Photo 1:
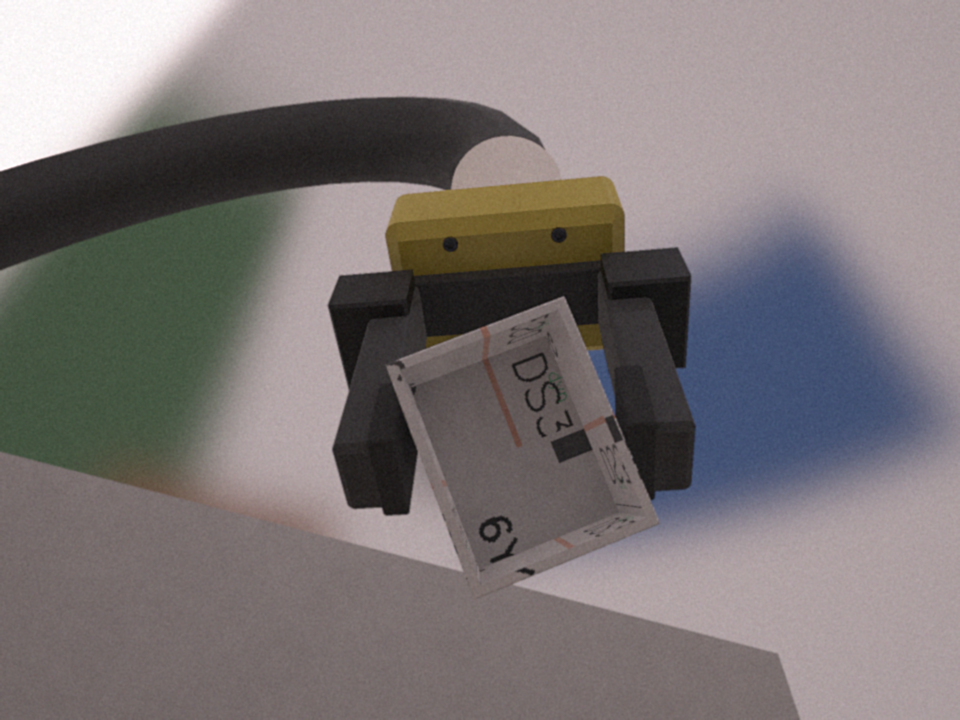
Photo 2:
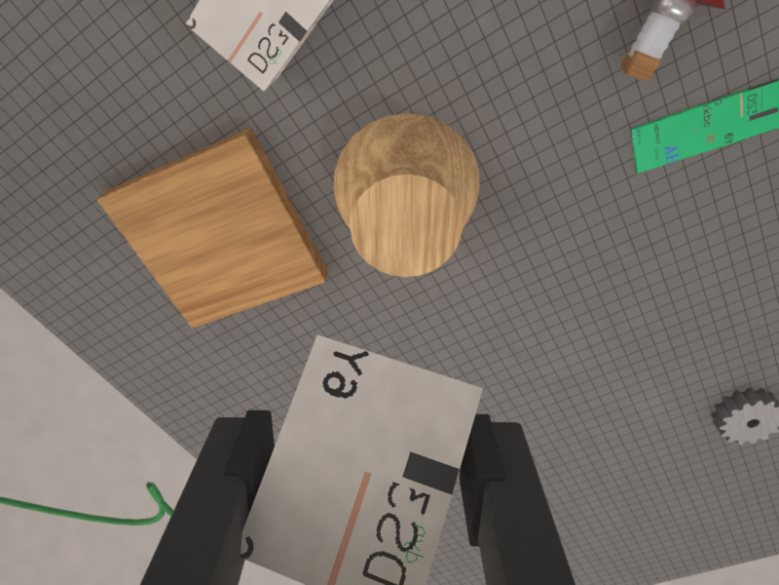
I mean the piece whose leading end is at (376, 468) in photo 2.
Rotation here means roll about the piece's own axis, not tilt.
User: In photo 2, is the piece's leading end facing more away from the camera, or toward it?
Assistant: Away
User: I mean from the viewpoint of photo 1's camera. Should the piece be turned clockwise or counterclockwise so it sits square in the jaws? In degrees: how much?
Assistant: 18° clockwise
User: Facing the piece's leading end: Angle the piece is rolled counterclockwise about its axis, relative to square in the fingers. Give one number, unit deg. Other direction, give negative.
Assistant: 18
